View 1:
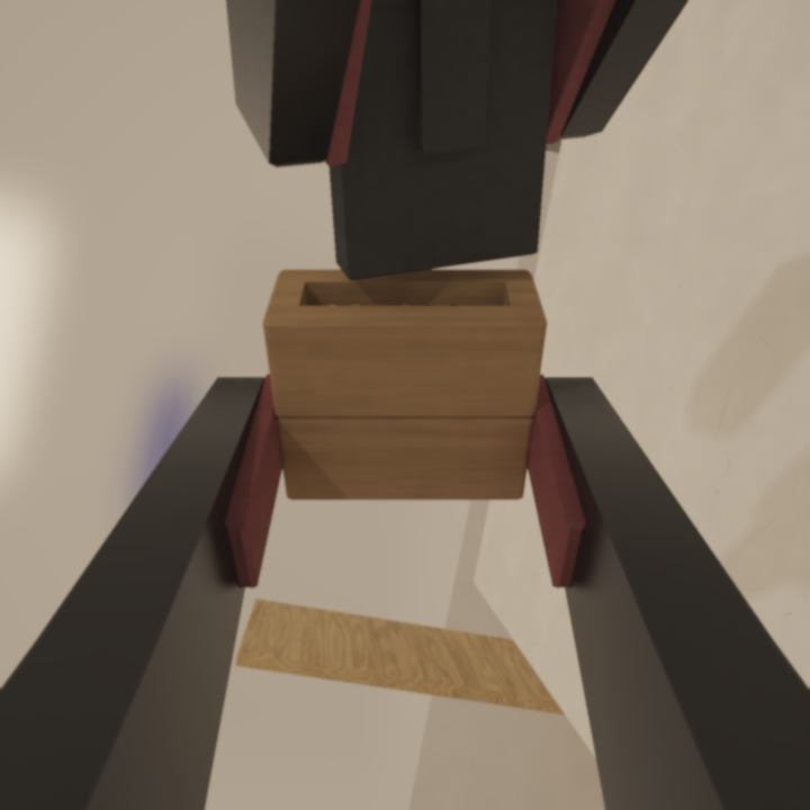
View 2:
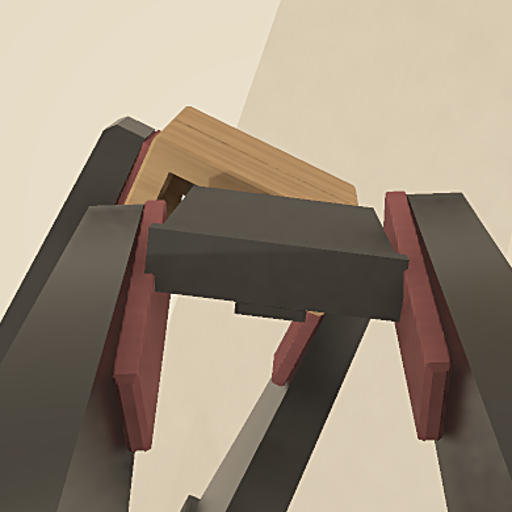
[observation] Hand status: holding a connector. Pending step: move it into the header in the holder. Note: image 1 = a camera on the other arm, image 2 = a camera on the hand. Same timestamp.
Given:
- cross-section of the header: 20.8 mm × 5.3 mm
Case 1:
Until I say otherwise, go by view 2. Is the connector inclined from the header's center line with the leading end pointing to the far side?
yes
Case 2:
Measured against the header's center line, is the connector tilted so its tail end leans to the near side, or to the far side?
near side
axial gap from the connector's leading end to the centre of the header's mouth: 0.0018 m
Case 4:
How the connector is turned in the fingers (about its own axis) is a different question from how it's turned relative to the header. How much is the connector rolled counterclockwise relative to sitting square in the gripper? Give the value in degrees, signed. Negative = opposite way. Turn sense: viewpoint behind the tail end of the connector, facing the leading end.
-9
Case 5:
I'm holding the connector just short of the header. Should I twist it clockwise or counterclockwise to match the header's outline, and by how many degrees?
Clockwise, 19 degrees.
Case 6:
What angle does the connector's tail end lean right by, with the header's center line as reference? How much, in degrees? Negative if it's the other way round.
0
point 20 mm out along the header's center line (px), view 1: x=405, y=80
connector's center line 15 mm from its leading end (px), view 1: x=438, y=105
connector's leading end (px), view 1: x=437, y=260
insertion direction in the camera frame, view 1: [0.00, 0.80, 0.60]
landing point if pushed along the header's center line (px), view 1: x=437, y=275
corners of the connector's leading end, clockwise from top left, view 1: x=336, y=265, x=516, y=241, x=537, y=255, x=348, y=282
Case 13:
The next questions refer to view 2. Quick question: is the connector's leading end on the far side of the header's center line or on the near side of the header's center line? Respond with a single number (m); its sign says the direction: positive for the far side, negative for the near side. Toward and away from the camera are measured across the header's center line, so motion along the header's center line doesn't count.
-0.0031
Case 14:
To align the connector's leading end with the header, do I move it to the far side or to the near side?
far side
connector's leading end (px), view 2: x=281, y=217
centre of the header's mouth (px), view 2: x=240, y=229
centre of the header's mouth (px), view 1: x=405, y=293
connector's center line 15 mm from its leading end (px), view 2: x=277, y=247
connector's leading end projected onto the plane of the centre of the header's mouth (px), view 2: x=281, y=213
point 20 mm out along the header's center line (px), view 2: x=221, y=293
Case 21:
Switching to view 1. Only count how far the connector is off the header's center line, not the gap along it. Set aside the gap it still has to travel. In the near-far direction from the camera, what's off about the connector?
It's too far from the camera.
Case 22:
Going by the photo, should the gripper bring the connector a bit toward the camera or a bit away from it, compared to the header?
A bit toward the camera, 4.1 mm.
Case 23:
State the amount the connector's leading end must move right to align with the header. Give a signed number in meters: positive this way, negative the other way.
-0.0033
